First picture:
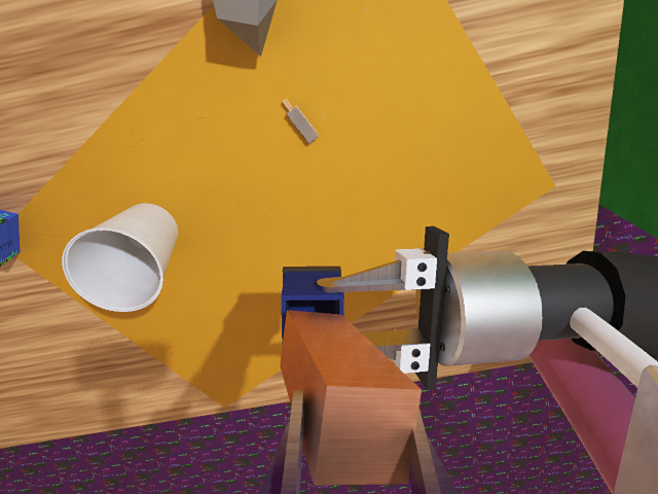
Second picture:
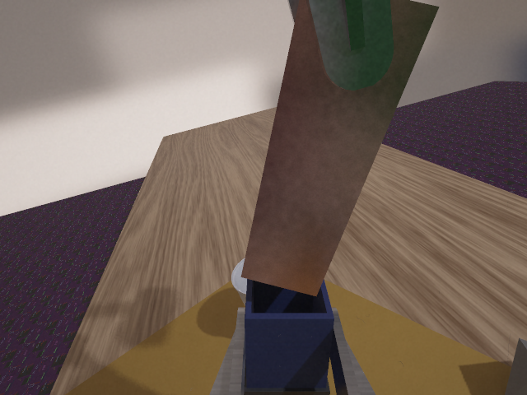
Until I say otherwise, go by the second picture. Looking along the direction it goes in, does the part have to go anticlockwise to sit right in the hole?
Yes

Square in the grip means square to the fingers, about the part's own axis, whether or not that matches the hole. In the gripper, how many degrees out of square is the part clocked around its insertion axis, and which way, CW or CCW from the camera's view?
7° CW

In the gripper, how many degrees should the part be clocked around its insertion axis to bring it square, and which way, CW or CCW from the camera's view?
7° CCW

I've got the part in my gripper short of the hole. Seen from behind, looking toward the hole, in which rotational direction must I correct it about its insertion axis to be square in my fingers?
Counter-clockwise

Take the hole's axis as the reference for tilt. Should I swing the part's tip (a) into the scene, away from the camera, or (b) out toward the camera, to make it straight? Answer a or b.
b

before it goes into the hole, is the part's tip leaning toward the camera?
no

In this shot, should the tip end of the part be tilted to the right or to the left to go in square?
It should be tilted to the right.

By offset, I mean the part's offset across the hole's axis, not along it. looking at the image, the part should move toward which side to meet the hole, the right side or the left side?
the right side

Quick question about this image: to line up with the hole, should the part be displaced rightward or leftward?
It should be displaced rightward.

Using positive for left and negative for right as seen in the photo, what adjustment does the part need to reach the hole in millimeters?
-1.9 mm
